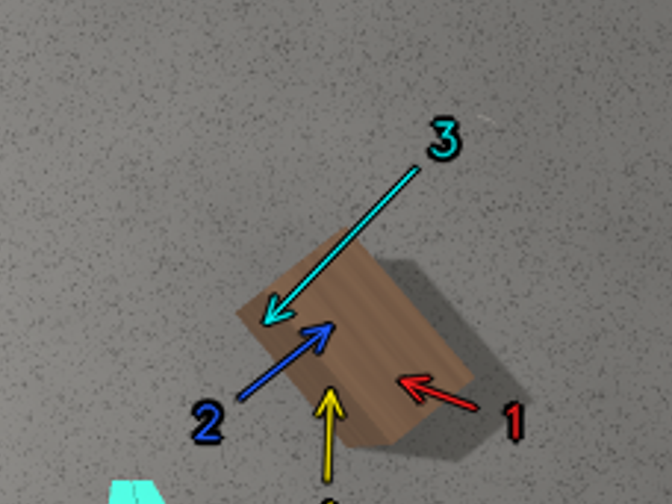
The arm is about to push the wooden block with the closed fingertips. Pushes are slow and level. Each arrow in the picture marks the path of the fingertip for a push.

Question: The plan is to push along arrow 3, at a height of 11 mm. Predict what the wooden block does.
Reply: It slides, and turns counterclockwise by about 65° (seen from above).
